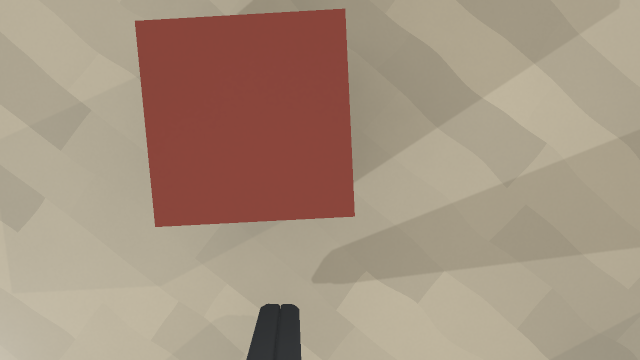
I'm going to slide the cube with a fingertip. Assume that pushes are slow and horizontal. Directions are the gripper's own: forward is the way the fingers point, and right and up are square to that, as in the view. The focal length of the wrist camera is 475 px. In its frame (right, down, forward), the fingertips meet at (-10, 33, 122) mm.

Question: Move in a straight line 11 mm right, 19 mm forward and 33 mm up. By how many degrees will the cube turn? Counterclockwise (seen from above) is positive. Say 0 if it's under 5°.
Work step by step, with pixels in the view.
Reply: The push goes from (280, 310) to (324, 162).
In the view, it goes mostly up.
The center of mass is at (260, 121). Projected to the push's height, it's at (266, 121).
The push's line passes right of the center of mass.
Pushing up, right of the center of mass, turns it counterclockwise.
Answer: 16
